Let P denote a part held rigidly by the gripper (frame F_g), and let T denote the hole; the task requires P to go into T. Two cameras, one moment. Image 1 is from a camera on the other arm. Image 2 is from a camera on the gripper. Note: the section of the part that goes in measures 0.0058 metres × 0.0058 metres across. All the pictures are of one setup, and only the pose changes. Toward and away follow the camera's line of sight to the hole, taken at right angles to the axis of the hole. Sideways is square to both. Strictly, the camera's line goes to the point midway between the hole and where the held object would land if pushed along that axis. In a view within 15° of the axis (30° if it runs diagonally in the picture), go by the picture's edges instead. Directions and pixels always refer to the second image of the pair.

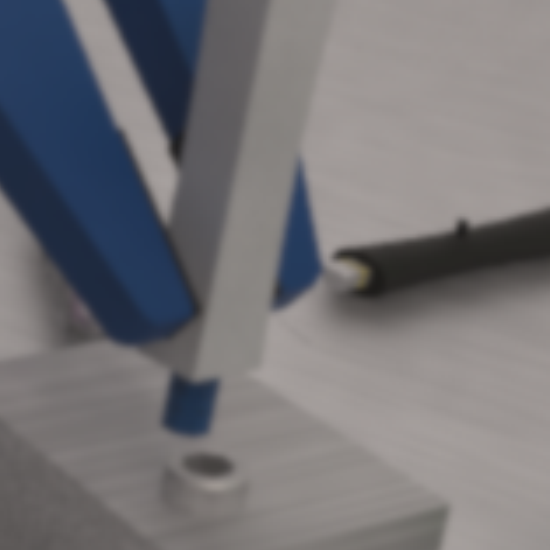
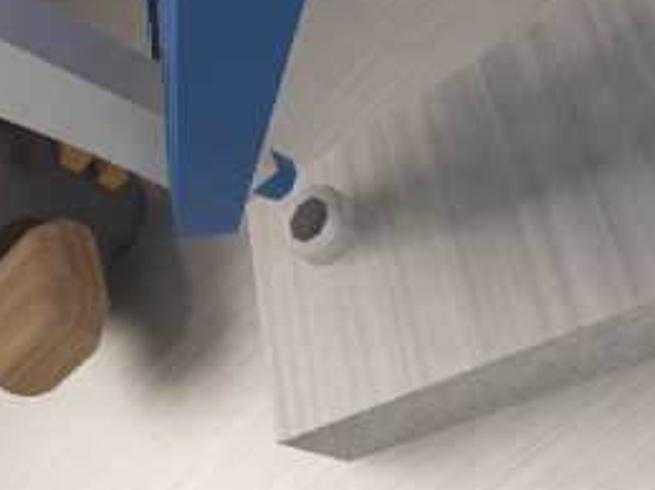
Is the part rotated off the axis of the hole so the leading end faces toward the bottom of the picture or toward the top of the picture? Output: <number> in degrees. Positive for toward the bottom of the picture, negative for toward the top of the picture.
-3.0
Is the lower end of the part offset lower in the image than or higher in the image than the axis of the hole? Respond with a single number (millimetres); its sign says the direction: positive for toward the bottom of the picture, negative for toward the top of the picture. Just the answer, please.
-2.8
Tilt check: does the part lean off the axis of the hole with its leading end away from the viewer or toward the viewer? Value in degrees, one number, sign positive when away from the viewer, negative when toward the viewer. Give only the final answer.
+4.0
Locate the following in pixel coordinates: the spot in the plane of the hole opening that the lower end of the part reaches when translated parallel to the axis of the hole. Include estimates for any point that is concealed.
(306, 194)

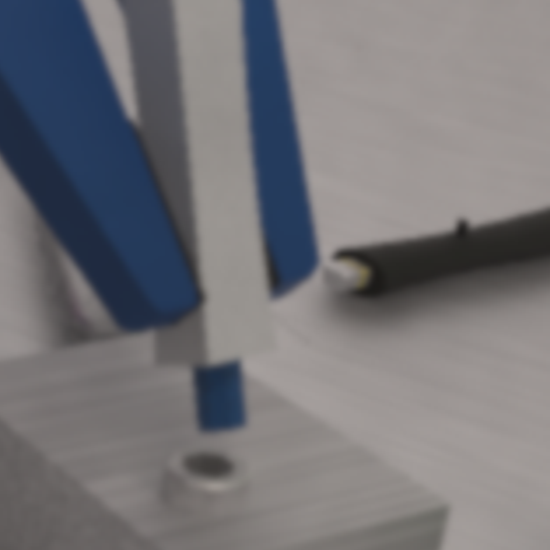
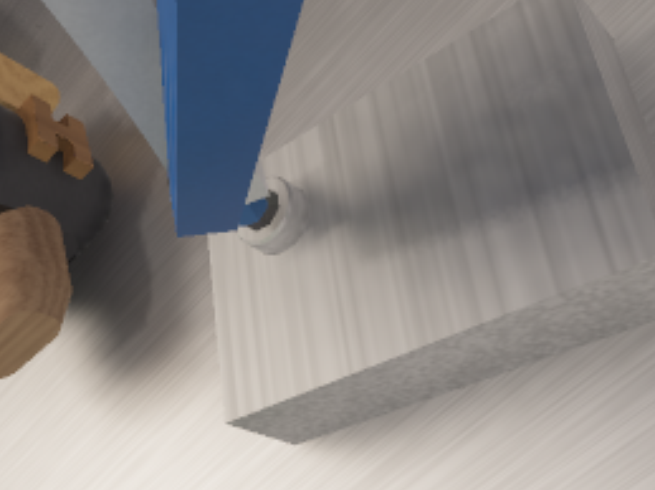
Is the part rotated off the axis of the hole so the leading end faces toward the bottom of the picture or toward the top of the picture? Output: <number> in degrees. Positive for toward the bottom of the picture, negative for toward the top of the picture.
+16.2
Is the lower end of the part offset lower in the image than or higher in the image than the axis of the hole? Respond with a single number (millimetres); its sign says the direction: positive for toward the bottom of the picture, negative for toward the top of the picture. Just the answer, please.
+0.8
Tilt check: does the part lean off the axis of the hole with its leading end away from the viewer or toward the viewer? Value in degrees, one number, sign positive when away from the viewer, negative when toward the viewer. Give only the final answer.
+15.0
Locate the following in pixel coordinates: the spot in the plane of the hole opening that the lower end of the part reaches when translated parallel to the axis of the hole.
(266, 219)

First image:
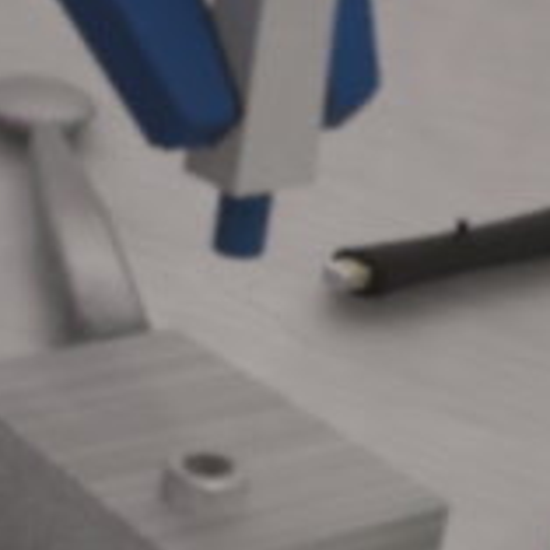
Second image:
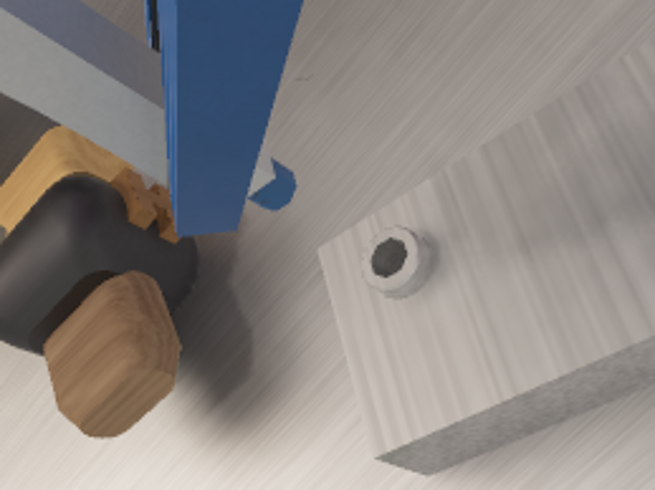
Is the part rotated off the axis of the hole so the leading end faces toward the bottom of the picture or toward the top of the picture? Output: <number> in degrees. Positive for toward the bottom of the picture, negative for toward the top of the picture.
0.0
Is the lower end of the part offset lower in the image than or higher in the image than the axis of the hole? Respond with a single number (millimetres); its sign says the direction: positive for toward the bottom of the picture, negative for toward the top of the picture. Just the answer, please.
0.0
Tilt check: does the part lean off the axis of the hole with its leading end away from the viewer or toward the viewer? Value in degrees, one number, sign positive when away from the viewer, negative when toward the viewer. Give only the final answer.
0.0
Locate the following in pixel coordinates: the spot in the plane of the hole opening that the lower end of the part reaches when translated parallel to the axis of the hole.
(388, 257)

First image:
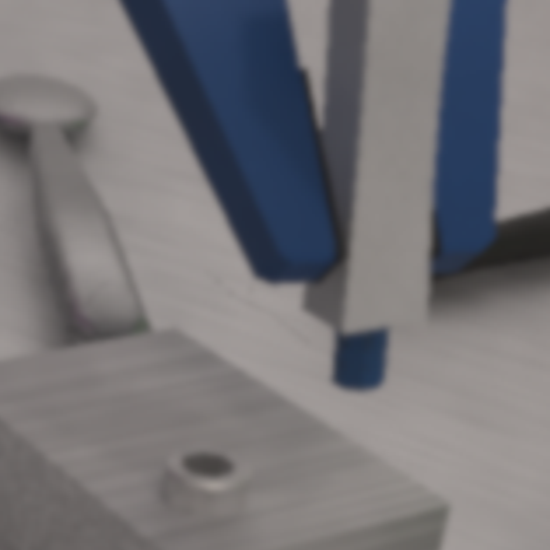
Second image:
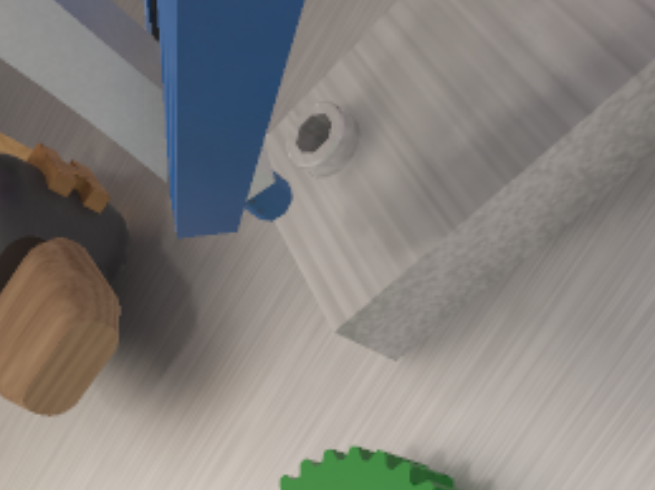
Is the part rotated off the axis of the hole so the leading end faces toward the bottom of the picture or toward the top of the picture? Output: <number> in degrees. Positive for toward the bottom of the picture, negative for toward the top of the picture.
+6.0
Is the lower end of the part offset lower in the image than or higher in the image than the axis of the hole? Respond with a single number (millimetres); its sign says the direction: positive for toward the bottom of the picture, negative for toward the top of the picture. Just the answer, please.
+11.0
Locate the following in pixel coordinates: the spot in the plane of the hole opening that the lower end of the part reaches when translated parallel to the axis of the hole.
(322, 230)
